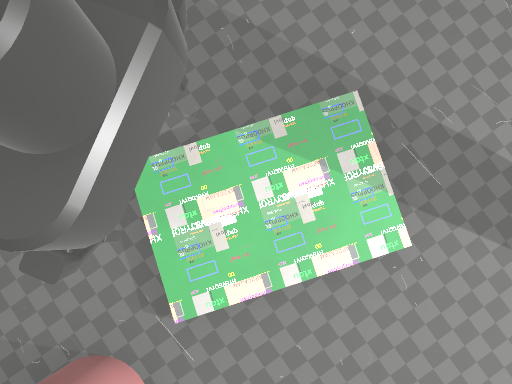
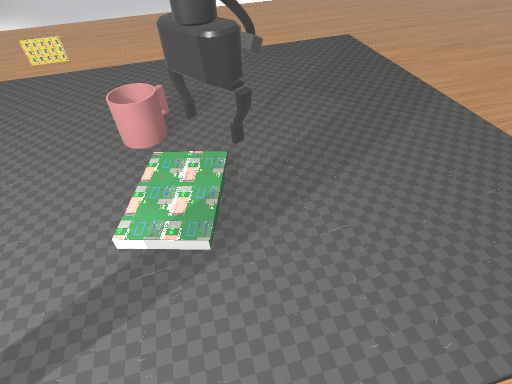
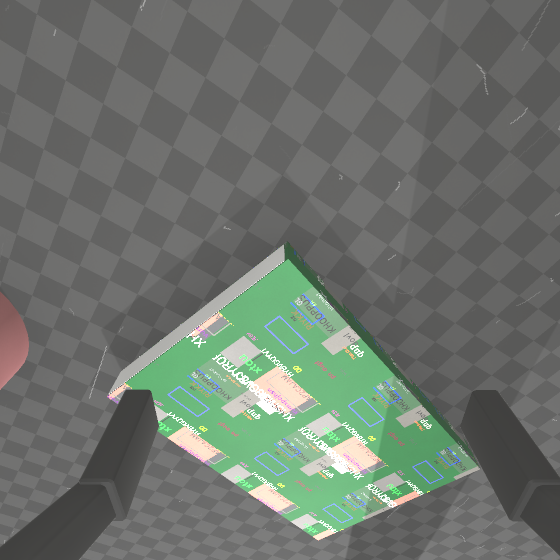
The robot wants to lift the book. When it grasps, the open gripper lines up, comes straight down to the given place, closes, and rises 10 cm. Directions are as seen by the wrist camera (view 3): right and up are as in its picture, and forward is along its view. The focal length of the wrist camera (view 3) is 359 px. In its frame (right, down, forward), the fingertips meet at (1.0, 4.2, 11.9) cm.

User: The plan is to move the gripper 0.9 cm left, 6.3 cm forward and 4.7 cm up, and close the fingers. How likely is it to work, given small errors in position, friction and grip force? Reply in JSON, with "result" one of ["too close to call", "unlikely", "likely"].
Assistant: {"result": "unlikely"}

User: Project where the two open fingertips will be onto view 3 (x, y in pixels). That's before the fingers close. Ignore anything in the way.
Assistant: (181, 271) and (383, 271)

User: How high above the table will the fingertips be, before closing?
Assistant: 0.5 cm
